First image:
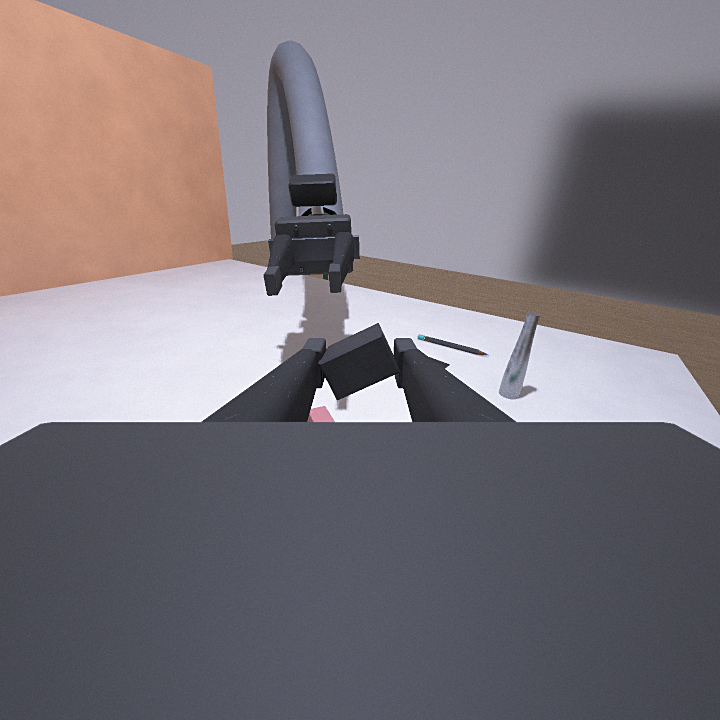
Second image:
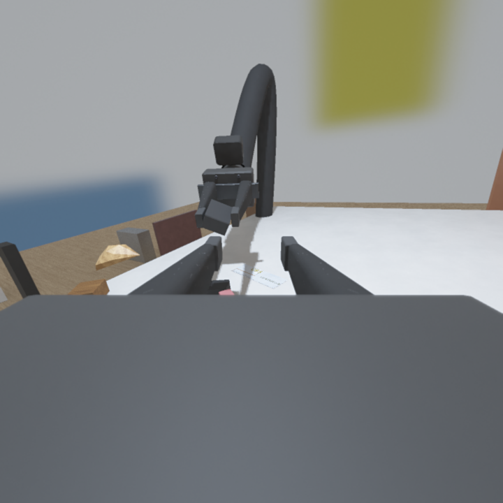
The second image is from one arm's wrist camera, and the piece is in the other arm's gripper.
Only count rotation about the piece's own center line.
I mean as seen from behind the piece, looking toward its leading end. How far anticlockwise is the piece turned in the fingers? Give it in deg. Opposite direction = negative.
25

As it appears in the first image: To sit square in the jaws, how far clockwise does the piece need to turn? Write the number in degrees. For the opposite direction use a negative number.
25

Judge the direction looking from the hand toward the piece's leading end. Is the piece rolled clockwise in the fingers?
no
